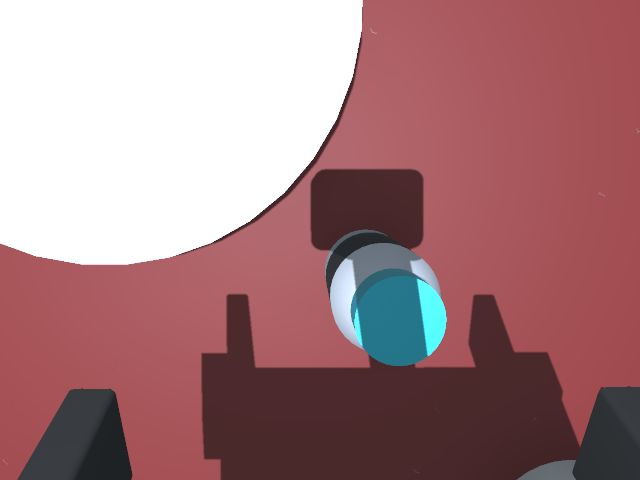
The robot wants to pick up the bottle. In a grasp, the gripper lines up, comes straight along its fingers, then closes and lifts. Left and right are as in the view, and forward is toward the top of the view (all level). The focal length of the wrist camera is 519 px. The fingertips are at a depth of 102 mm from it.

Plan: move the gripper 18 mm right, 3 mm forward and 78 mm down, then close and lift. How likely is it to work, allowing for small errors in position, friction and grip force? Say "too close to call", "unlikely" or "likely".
likely

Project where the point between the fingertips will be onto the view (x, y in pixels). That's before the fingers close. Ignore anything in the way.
[386, 314]
